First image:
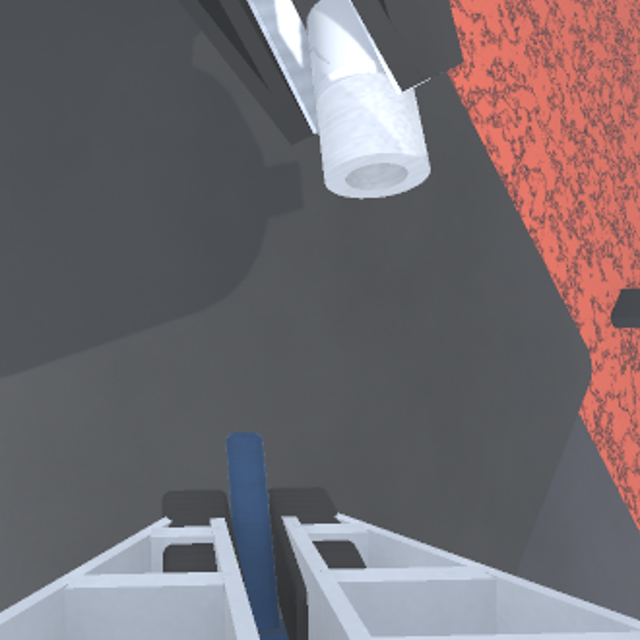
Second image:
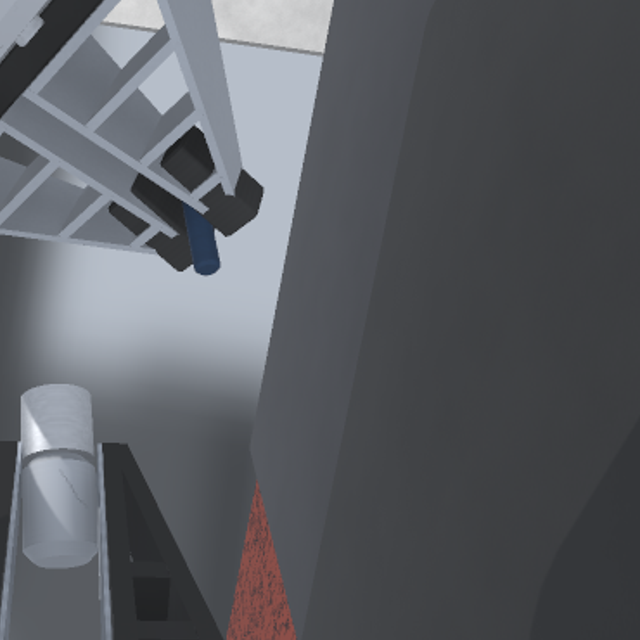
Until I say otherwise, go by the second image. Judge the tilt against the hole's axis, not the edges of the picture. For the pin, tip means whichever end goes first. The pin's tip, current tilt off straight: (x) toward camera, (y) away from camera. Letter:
x
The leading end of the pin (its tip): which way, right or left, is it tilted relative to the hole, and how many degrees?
Right, 2°
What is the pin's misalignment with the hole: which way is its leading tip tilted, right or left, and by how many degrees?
Right, 2 degrees
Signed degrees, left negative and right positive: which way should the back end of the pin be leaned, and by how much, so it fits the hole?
+2°
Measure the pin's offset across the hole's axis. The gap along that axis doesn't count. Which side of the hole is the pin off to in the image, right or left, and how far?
Right, 26 mm
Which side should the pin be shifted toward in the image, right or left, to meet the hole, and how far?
Left, 26 mm
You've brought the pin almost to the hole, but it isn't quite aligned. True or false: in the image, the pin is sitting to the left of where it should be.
False
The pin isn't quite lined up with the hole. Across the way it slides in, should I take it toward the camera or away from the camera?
toward
